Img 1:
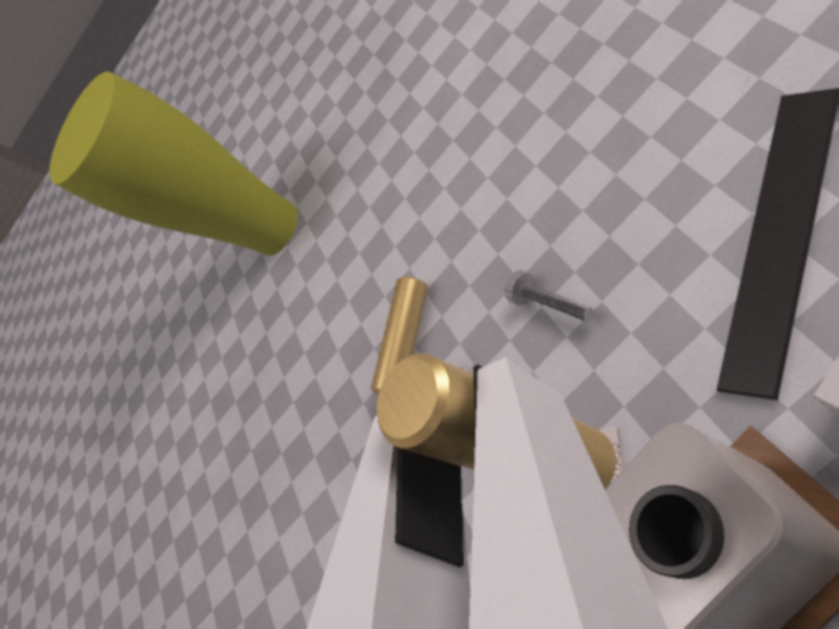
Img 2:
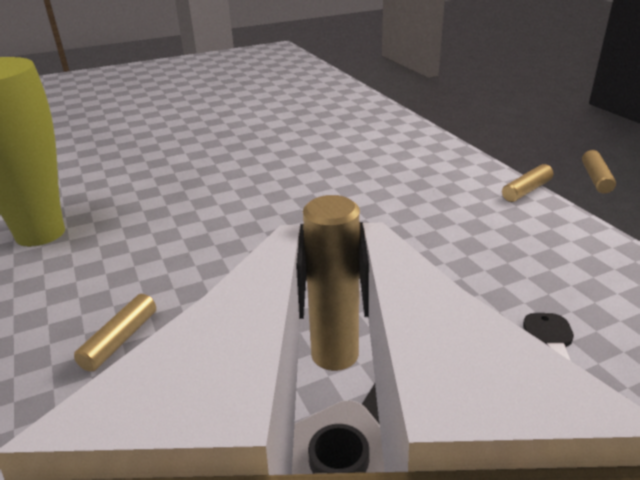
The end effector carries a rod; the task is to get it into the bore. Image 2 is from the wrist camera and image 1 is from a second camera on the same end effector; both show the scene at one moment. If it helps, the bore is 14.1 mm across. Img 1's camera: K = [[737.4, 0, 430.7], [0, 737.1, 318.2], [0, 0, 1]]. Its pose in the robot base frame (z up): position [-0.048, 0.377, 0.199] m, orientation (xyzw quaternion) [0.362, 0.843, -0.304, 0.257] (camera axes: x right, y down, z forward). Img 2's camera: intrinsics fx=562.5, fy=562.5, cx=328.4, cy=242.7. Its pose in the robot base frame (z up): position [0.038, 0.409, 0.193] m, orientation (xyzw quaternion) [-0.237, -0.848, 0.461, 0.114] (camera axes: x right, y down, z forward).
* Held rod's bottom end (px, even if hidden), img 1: (585, 464)
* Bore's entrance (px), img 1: (669, 529)
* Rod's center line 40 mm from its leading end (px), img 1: (439, 410)
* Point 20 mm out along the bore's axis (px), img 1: (621, 515)
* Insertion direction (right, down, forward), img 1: [0.65, 0.33, 0.68]
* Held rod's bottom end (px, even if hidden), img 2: (335, 355)
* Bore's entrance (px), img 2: (338, 447)
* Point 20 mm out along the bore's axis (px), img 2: (337, 400)
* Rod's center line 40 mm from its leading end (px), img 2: (331, 231)
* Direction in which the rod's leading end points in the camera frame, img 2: [0.03, 0.83, 0.55]
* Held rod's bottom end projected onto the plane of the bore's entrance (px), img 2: (336, 425)
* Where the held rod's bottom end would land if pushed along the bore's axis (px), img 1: (658, 491)
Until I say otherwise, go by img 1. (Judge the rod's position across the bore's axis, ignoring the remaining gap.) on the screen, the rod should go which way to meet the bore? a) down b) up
a
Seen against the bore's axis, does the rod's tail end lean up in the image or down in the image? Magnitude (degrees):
0 degrees
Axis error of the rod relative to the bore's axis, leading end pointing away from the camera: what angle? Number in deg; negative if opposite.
0
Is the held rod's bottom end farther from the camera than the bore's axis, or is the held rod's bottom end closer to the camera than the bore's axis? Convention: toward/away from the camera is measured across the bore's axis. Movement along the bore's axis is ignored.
Farther
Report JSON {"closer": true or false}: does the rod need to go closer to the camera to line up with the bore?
{"closer": true}
